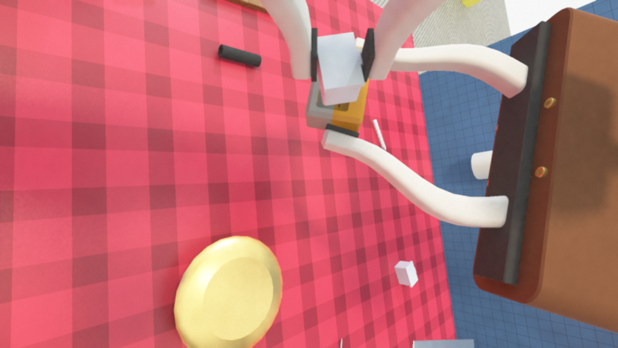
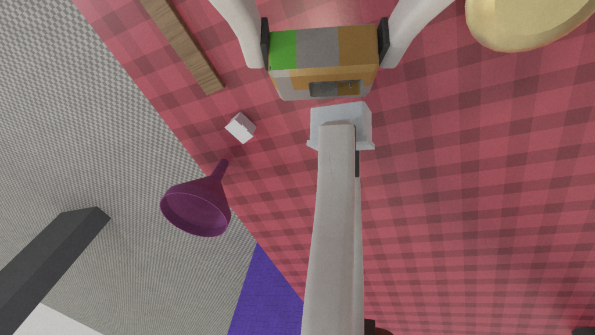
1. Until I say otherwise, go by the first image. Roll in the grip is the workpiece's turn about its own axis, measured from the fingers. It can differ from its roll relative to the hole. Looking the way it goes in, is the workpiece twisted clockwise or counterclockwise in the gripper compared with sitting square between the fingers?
It's twisted counterclockwise in the gripper.
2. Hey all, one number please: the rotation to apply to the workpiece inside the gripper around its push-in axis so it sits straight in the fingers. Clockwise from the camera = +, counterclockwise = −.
10°
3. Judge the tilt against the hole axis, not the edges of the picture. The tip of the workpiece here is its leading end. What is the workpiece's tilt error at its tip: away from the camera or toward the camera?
The tip is off by 2° toward the camera.
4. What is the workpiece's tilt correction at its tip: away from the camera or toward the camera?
The tip needs 2° away from the camera.
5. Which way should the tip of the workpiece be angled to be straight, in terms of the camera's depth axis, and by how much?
Away from the camera, 2°
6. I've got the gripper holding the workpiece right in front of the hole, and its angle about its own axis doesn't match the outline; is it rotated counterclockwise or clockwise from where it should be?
It's rotated 19° counterclockwise from where it should be.
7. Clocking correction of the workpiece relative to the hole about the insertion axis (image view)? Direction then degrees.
CW 19 deg
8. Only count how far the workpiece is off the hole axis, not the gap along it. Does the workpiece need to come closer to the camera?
No.
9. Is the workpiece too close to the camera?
Yes.
